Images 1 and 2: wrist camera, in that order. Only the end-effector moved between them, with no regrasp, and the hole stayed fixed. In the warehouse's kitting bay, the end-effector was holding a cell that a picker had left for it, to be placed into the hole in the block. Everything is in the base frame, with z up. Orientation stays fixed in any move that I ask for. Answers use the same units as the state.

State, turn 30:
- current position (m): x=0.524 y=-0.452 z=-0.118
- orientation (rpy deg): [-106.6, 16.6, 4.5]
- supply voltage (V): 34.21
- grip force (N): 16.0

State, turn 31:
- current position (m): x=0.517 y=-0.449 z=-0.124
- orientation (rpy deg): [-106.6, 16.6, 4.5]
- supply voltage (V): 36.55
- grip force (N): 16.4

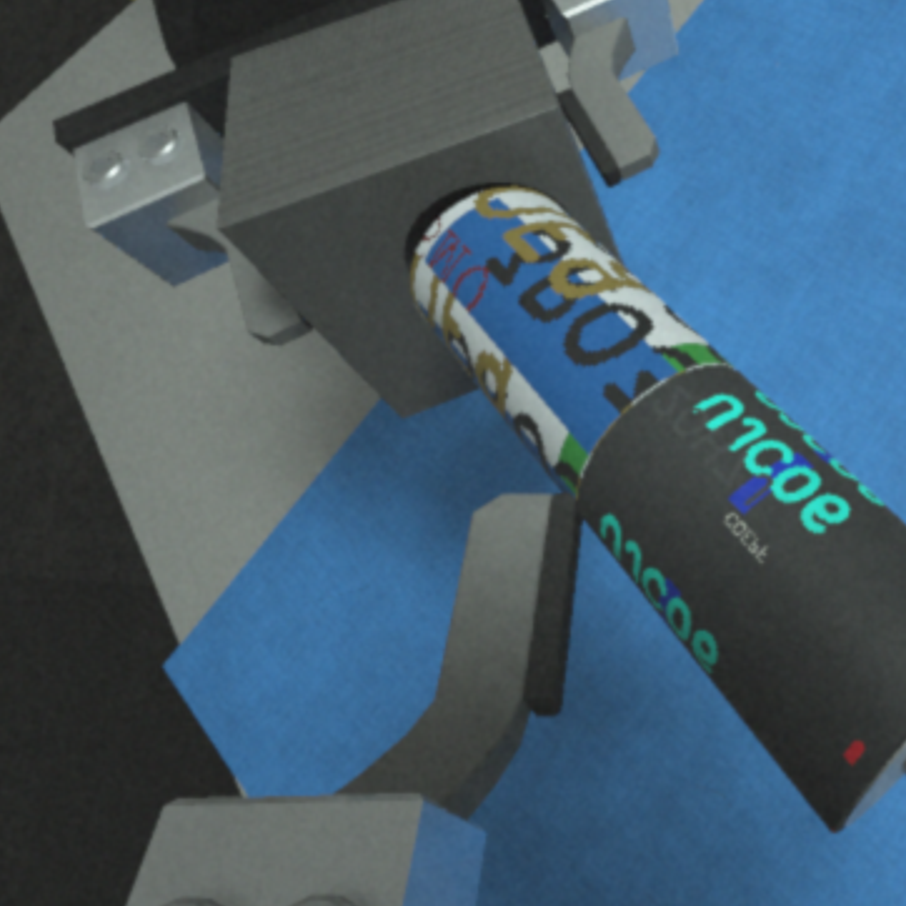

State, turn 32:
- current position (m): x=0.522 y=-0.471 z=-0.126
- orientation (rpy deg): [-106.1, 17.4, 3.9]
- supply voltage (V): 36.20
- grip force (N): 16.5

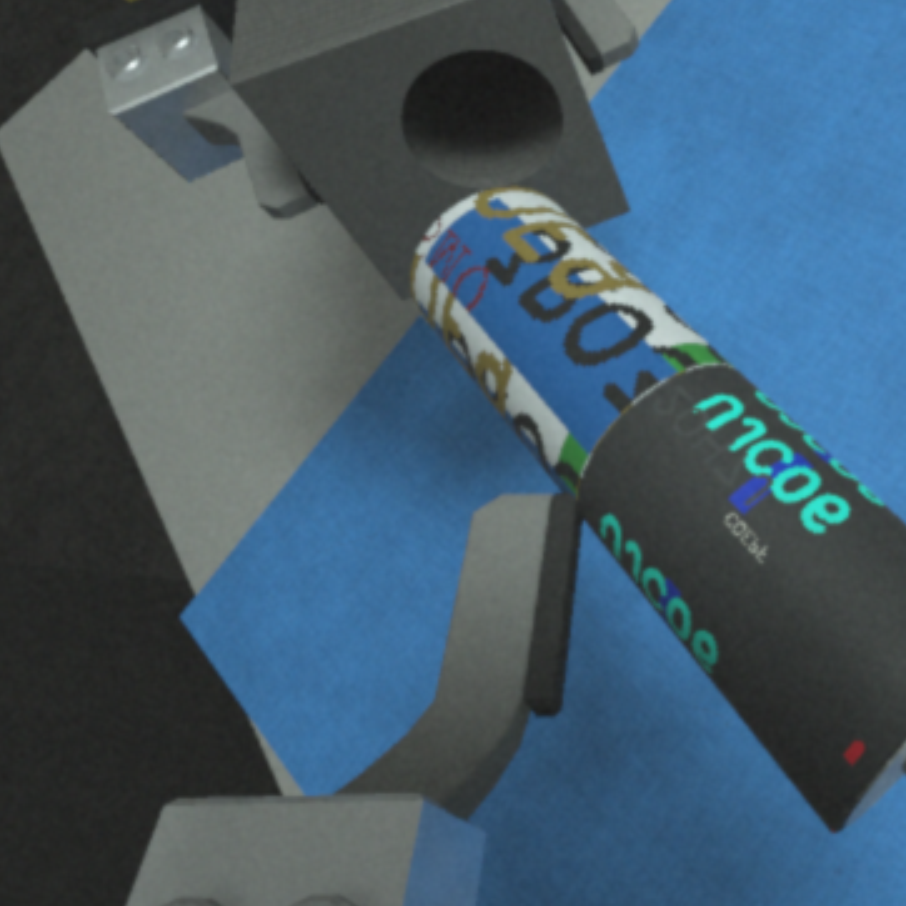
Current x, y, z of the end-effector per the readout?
x=0.522 y=-0.471 z=-0.126
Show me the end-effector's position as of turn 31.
x=0.517 y=-0.449 z=-0.124
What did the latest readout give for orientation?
[-106.1, 17.4, 3.9]
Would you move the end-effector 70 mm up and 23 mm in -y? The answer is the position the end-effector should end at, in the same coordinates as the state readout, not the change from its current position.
x=0.522 y=-0.494 z=-0.056
